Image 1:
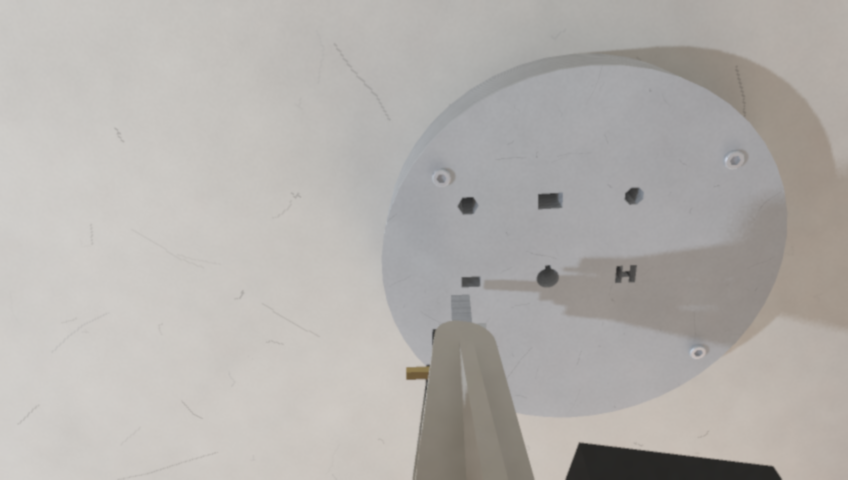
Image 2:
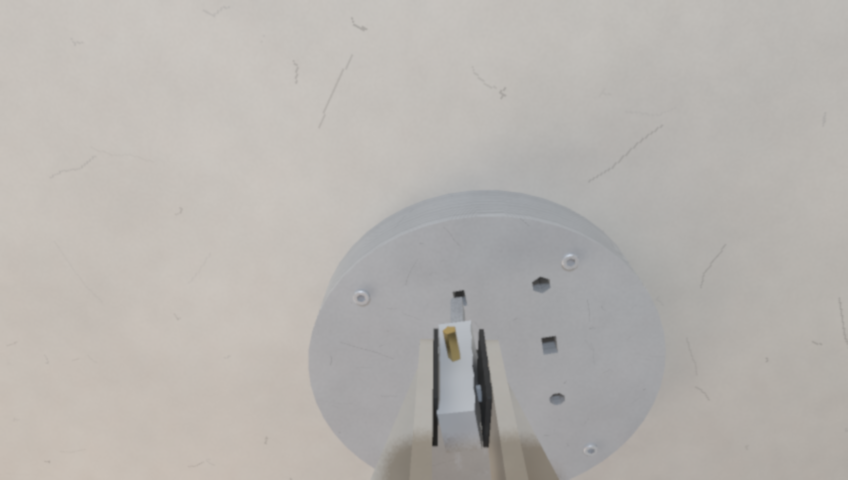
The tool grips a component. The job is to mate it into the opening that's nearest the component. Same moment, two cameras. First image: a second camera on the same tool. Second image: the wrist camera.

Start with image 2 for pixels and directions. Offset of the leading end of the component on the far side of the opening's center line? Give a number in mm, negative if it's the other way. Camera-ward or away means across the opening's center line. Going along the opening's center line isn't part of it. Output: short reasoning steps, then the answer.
Image 2: tip at [457, 305], opening at [459, 298]
Image 1: tip at [460, 299], opening at [471, 281]
Let g be the gap along the axis, d the offset away from image 2's camera, and s the offset to the right in image 2
s ≈ -0.7 mm
In image 2 it looks 1.7 mm out along the axis: 0.54 g + 0.84 d = 1.7
In image 1 it looks -3.3 mm across the axis (right is positive): 0.98 d + 0.18 s = -3.3
Solving: g = 8.2 mm, d = -3.2 mm
=> -3.2
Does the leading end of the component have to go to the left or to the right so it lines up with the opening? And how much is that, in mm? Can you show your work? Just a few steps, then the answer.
Tip at [457, 305], opening at [459, 298]
Gap along the axis ≈ 8.1 mm
Pushed straight in, it lands at [456, 289]
Its miss has a component of 2.5 px to the left
Scale that way ≈ 3.55 px/mm
Offset = 2.5 / 3.55 = 0.7 mm
=> 0.7 mm right
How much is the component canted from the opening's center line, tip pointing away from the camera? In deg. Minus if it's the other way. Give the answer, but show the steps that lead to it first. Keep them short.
Tip at [457, 305]
30 mm back along its center line: [459, 380]
If it were straight, that would be at [462, 380]
The difference has a component of 0.2 px further from the camera
At about 3.56 px/mm, that's 0.2 / 3.56 = 0.1 mm
Its rear end leans asin(0.1 / 30) = 0° that way
=> 0
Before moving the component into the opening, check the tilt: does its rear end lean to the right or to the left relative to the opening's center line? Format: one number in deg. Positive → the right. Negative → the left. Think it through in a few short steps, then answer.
Tip at [457, 305]
30 mm back along its center line: [459, 380]
If it were straight, that would be at [462, 380]
The difference has a component of 3.3 px to the left
At about 4.57 px/mm, that's 3.3 / 4.57 = 0.7 mm
Its rear end leans asin(0.7 / 30) = 1° that way, so its tip points to the right
=> -1
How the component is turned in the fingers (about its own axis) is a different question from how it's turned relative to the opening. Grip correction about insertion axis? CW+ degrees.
+11°
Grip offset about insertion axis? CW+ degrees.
-11°
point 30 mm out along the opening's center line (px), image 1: [478, 348]
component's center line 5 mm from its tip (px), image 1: [460, 310]
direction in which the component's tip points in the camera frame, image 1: [0.03, -0.47, 0.88]
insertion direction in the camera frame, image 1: [0.03, -0.45, 0.89]
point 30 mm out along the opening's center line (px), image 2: [464, 367]
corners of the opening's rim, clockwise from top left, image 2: [452, 291], [464, 289], [467, 305], [455, 307]
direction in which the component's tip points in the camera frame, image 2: [0.05, -0.46, 0.89]
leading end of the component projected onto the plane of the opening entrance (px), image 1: [459, 283]
